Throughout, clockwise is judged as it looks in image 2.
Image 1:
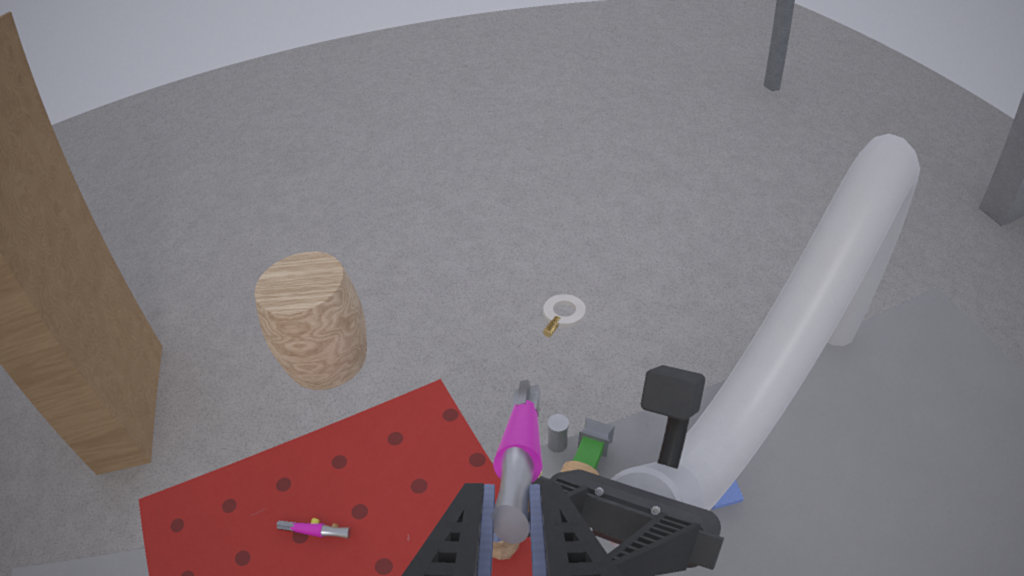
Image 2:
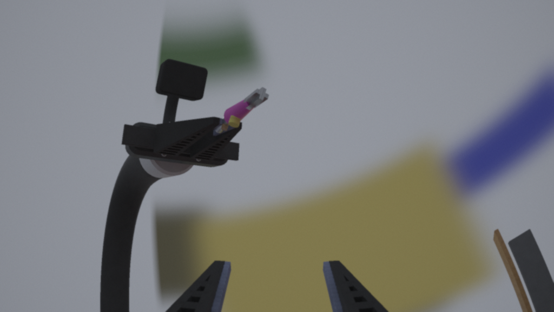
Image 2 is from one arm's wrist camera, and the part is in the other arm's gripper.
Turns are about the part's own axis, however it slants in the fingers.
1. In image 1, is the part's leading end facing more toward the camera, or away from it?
Away
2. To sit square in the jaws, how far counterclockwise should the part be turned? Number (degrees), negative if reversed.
16
